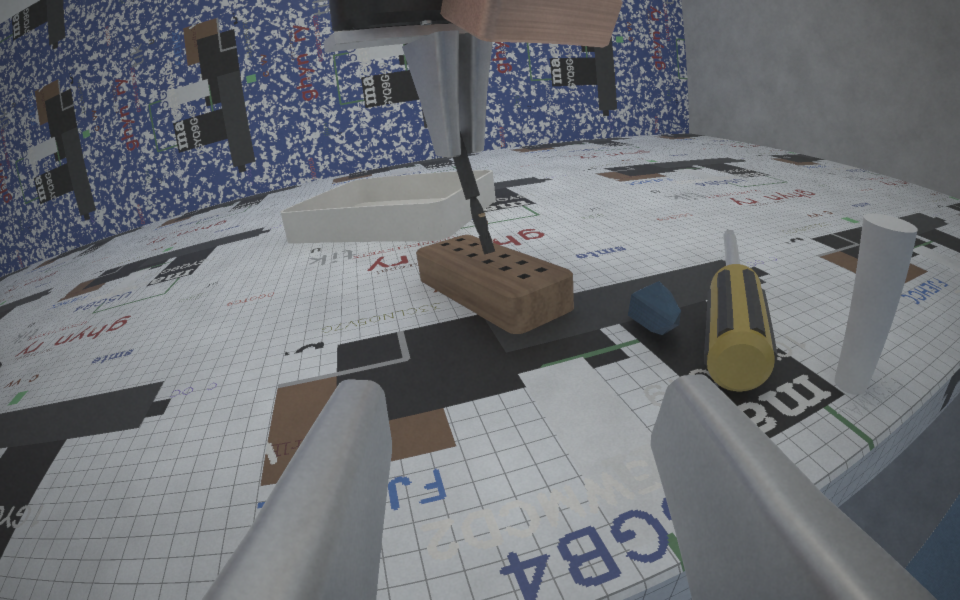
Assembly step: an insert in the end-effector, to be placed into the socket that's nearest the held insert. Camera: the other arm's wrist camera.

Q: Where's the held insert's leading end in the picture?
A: x=489, y=253
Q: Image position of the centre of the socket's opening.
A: x=488, y=261
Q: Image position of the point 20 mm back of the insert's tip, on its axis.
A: x=478, y=214
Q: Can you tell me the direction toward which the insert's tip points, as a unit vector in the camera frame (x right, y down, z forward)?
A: [0.29, 0.95, 0.11]
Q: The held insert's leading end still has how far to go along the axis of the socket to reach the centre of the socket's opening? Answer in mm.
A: 5.4 mm
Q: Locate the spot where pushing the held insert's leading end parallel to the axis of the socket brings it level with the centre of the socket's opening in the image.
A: x=490, y=263
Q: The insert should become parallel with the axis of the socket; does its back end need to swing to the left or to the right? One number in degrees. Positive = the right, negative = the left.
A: 11
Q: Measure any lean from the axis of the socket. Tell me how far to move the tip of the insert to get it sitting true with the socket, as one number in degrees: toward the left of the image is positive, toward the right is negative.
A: 11°
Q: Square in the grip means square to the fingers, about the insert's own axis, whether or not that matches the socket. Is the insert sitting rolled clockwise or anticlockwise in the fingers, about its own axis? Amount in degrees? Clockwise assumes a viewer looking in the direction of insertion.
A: Hard to tell from this view: probably between 34 degrees clockwise and 19 degrees anticlockwise. A closer look or another angle would help.
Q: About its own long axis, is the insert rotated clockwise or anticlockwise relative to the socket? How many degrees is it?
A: Unclear from this view: somewhere between 34 degrees clockwise and 20 degrees anticlockwise. A closer look or another angle would help.
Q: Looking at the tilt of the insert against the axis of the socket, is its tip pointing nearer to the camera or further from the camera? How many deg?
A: 18 degrees nearer
